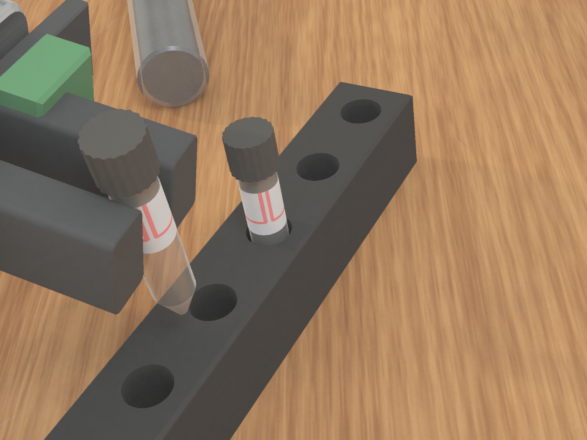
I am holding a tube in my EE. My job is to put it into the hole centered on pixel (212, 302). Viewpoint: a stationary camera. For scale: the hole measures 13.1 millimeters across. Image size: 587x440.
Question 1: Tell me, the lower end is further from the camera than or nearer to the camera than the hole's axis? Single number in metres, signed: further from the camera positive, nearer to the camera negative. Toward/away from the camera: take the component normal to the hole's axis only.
-0.011

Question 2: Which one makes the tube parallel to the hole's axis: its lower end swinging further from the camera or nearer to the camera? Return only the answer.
nearer

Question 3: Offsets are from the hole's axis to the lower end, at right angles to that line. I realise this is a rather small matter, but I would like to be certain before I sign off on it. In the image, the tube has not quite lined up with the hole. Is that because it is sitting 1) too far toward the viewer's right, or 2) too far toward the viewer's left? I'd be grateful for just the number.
2

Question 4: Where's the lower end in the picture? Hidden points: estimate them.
[182, 309]

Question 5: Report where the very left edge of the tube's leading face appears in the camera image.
[177, 311]

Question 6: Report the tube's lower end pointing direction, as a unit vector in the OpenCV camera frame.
[0.13, 0.63, 0.77]

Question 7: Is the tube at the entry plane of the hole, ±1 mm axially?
no

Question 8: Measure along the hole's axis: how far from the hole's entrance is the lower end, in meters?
0.012 m

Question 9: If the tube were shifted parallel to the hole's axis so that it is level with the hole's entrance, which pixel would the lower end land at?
[192, 341]

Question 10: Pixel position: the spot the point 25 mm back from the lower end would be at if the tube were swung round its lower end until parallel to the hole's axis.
[157, 235]
